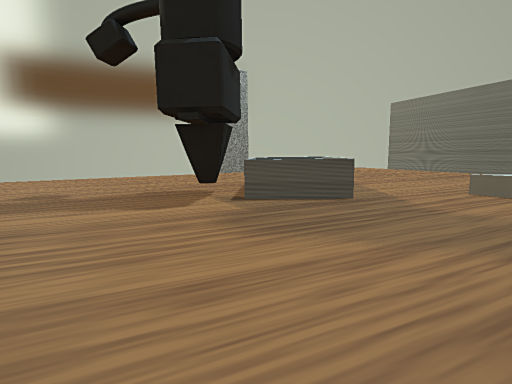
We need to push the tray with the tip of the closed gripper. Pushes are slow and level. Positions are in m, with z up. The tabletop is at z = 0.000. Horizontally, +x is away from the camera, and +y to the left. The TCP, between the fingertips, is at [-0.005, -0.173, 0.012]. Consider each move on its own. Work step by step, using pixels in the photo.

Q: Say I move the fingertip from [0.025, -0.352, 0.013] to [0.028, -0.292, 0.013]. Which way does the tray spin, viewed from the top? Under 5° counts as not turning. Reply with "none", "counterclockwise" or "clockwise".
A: Center of mass: [292, 178]
Path: [374, 177] to [319, 177]
Looking along the push, its line passes 0.001 m left of the center of mass.
That leaves almost no lever to turn it.
Answer: none

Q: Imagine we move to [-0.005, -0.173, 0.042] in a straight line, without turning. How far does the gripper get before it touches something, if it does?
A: Path of the gripper's tip: [207, 183] to [206, 152]
Height above the table: 0.012 m to 0.042 m
Nothing is in the way.
Answer: All the way
